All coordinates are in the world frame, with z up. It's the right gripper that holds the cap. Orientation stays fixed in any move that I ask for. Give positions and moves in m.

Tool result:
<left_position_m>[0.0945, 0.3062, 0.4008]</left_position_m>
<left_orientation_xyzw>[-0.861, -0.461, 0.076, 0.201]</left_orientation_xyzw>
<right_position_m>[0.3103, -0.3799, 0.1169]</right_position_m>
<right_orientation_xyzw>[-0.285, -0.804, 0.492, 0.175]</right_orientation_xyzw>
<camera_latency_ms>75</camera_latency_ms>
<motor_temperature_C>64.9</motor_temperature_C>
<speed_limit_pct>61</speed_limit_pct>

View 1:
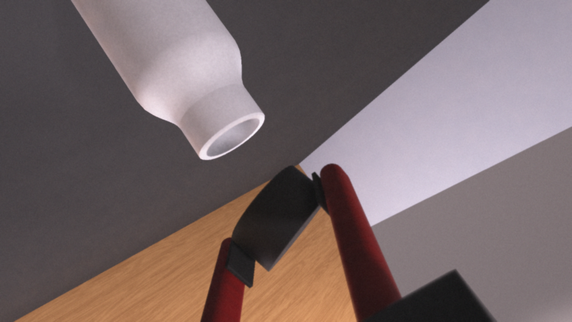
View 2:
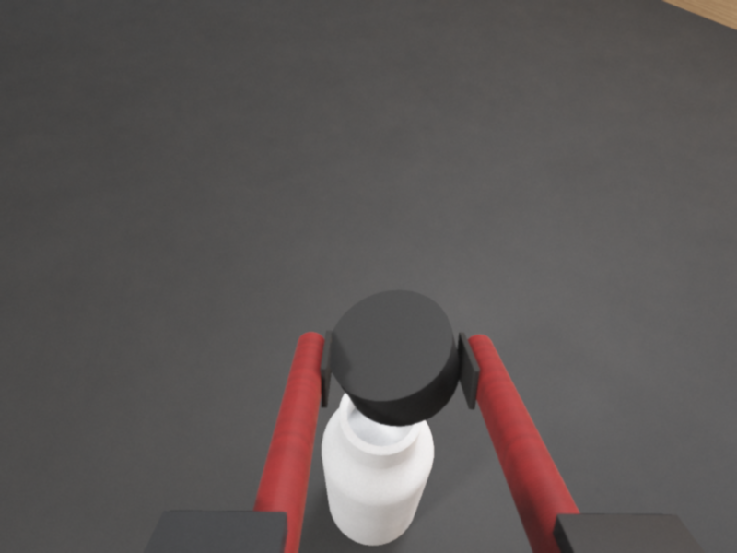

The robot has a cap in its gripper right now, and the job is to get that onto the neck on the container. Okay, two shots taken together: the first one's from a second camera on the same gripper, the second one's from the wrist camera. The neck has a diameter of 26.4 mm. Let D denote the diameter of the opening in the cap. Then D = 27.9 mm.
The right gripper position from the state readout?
[0.3103, -0.3799, 0.1169]
